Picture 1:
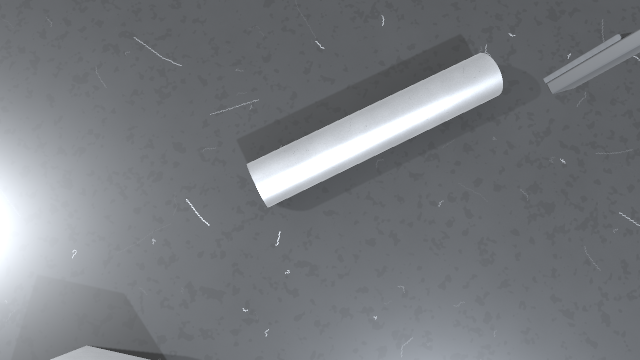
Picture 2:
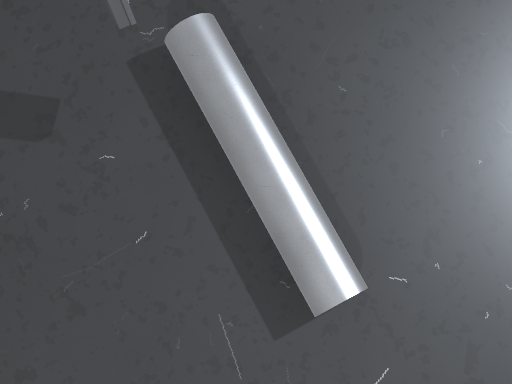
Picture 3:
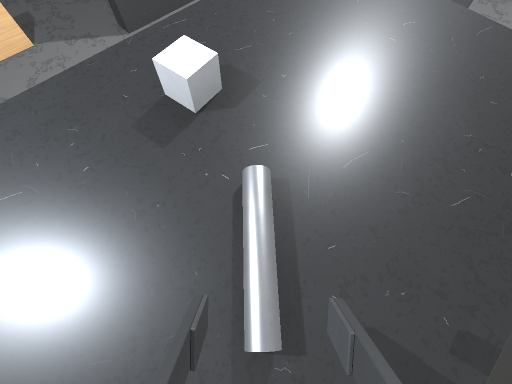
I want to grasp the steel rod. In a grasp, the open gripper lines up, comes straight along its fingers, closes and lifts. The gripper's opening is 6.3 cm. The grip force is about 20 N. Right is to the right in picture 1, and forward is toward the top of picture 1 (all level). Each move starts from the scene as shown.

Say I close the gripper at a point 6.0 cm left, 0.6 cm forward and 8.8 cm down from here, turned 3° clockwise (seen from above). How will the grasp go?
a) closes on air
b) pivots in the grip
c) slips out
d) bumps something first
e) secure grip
d

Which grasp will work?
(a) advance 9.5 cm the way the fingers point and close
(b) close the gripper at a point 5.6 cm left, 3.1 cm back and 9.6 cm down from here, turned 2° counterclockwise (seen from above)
(b)

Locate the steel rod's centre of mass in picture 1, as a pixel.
[375, 129]
